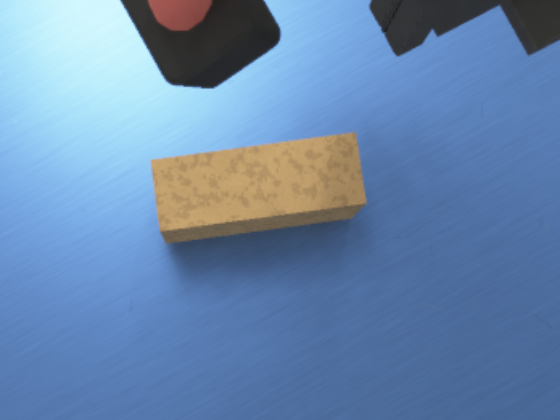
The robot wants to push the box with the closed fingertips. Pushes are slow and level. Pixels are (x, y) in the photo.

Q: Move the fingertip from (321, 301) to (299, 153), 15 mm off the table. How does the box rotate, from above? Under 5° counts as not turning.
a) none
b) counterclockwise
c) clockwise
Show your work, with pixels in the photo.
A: In the photo, it goes mostly up.
The center of mass is at (256, 190).
The push's line passes right of the center of mass.
Pushing up, right of the center of mass, turns it counterclockwise.
Answer: b
